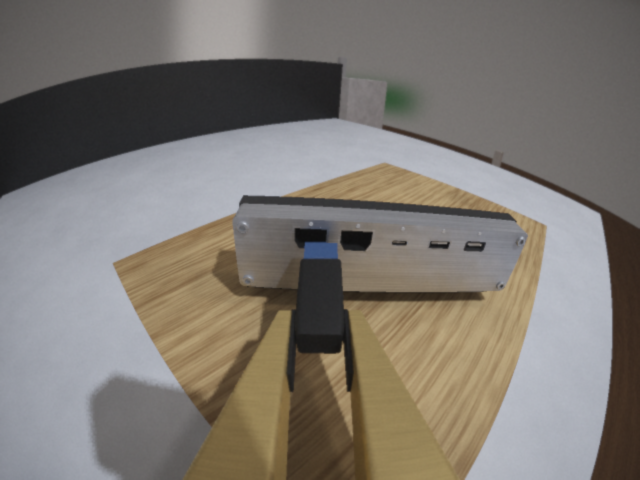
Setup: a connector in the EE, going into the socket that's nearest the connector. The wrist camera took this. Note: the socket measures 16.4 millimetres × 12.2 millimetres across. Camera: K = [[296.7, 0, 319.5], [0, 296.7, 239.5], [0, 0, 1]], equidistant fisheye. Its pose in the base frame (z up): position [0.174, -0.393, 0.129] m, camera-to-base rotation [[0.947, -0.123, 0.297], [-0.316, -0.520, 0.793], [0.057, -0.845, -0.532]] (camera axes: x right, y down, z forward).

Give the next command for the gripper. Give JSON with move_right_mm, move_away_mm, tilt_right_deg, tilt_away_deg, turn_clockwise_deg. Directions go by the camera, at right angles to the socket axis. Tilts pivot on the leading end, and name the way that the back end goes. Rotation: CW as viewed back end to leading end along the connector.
{"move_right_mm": -5.6, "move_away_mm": -3.4, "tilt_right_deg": 1, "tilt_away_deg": -6, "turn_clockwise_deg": 3}
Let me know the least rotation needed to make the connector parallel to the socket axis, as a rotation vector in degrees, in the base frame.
[-6, 2, 1]
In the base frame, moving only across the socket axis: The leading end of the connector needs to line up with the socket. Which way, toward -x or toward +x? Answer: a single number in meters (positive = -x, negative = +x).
0.0054
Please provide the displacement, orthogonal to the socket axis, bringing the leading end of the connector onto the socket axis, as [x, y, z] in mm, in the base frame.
[-5.4, 1.8, 3.1]
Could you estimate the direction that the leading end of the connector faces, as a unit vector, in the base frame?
[0.32, 0.94, 0.10]
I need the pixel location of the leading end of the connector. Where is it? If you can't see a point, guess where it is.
[321, 251]
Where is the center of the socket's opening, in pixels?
[310, 239]
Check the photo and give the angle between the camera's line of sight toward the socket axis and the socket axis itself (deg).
32 deg
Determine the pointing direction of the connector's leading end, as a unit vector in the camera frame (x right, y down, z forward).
[0.02, -0.61, 0.79]
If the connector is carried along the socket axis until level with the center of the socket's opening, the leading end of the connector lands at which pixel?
[321, 244]
